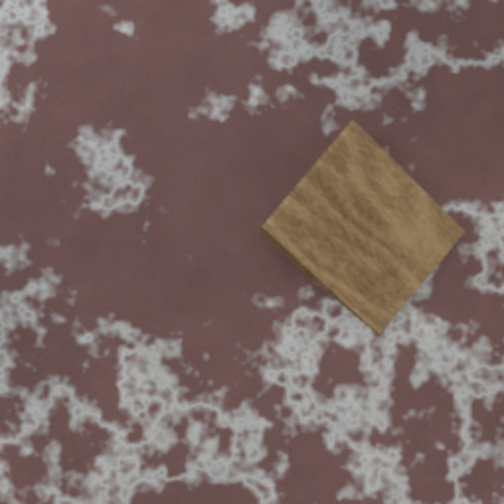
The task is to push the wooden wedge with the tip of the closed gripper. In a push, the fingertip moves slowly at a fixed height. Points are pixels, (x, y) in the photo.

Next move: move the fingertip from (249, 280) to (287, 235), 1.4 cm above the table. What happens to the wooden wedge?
It slides, and turns clockwise by about 10° (seen from above).
